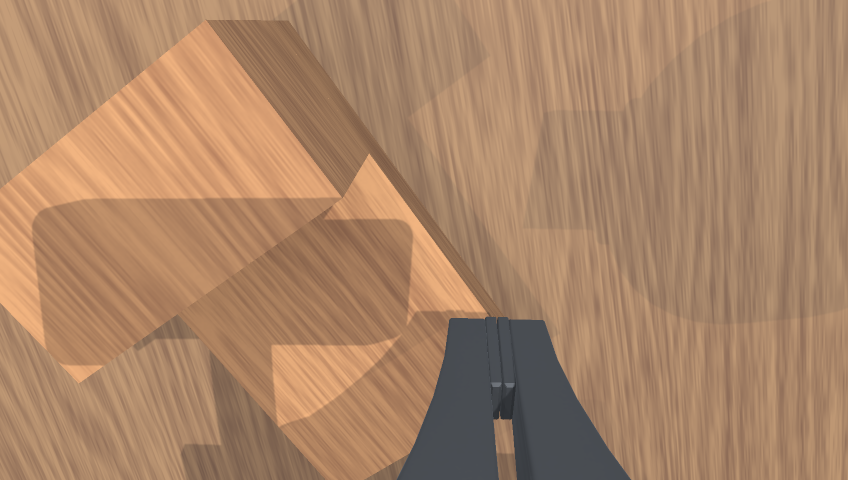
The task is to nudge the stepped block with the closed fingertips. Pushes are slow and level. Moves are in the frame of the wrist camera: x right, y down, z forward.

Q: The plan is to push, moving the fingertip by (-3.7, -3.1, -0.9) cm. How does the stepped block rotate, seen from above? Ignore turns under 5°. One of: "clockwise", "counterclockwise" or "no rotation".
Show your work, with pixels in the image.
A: The push goes from (495, 333) to (282, 159).
In the image, it goes mostly left.
The center of mass is at (262, 242). Projected to the push's height, it's at (231, 279).
The push's line passes above the center of mass.
Pushing left, above the center of mass, turns it counterclockwise.
Answer: counterclockwise
